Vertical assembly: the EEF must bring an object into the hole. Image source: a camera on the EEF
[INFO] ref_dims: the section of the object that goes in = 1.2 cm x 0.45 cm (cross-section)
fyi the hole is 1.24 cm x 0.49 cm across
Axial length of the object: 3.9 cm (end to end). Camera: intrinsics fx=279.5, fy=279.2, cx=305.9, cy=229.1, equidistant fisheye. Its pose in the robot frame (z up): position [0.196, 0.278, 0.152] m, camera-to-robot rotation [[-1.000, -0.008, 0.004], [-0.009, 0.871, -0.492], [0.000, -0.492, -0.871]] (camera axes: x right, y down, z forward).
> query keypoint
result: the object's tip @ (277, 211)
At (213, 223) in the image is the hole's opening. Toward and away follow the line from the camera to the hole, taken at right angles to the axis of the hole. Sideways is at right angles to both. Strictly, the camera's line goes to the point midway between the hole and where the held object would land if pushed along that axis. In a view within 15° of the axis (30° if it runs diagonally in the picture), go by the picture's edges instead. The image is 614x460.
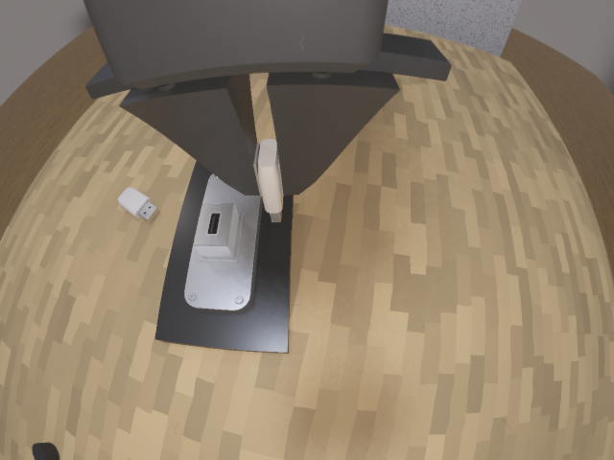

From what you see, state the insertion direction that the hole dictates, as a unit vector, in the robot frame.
[0.00, 0.00, -1.00]
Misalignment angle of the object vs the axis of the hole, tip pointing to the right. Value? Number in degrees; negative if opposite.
0
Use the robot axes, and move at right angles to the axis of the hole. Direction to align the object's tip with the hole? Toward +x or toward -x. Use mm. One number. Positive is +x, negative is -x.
33.8
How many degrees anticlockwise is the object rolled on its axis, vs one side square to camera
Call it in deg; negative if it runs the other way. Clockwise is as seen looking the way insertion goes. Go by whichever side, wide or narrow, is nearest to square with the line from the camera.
-11
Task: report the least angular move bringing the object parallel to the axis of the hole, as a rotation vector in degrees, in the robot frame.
[0, 0, 0]
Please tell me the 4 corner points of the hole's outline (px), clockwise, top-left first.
(211, 213), (220, 213), (216, 233), (207, 233)
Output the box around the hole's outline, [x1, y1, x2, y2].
[207, 213, 220, 233]
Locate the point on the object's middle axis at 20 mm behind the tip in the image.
(272, 185)
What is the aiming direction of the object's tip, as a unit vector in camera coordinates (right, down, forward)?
[0.00, 0.49, 0.87]
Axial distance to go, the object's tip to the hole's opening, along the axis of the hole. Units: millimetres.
8.7 mm
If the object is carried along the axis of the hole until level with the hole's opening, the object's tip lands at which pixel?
(278, 221)
